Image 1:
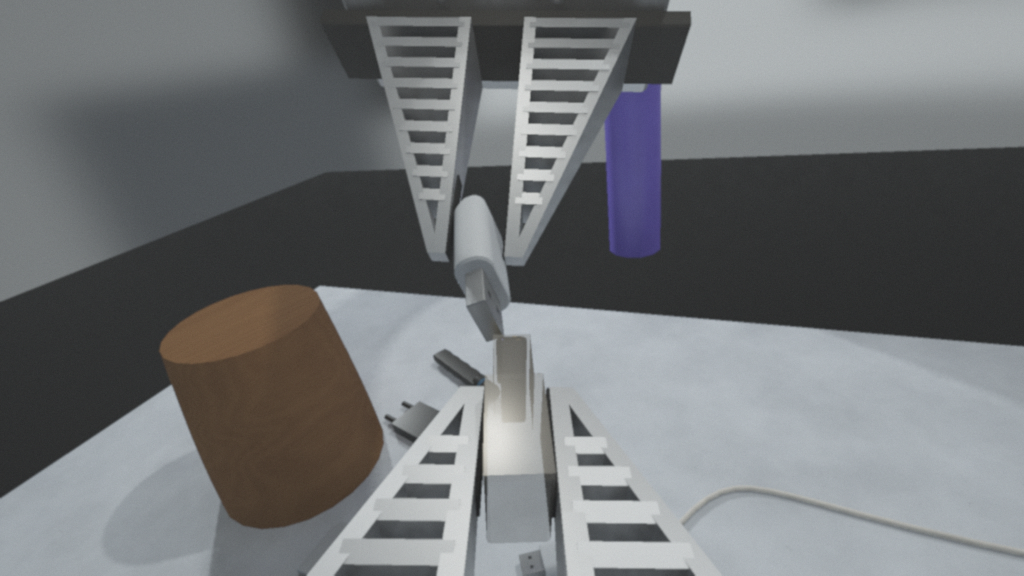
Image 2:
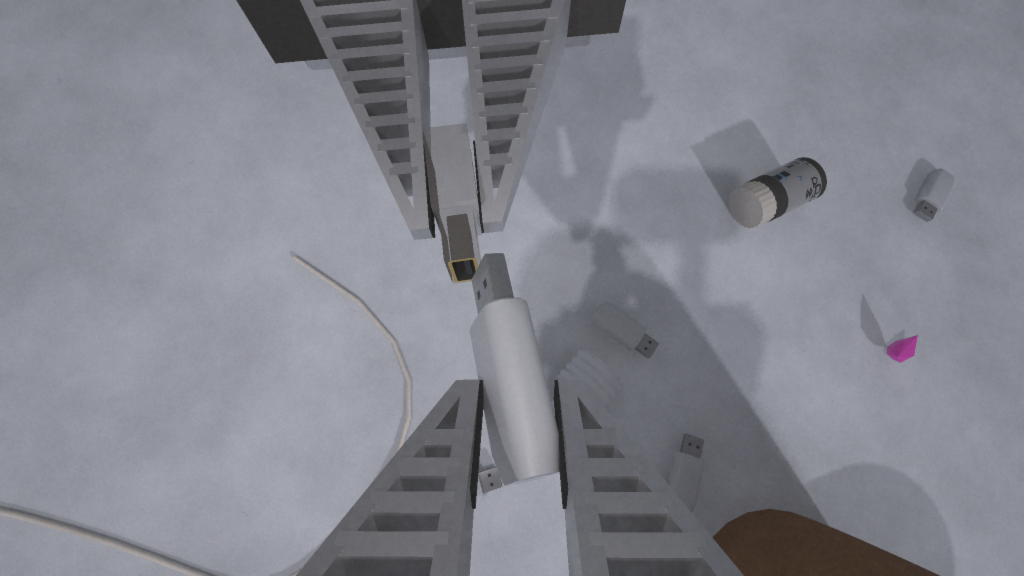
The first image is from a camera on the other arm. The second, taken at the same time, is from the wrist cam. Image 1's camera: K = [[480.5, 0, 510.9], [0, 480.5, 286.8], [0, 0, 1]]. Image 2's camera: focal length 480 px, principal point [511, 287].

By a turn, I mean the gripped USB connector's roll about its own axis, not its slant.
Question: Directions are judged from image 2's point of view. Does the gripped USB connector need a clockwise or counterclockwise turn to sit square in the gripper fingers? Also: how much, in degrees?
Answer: counterclockwise, 19.4°

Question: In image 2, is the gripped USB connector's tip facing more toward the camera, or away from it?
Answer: away

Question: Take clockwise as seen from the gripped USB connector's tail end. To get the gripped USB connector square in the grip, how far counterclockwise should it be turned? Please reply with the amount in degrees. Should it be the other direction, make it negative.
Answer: 19.4
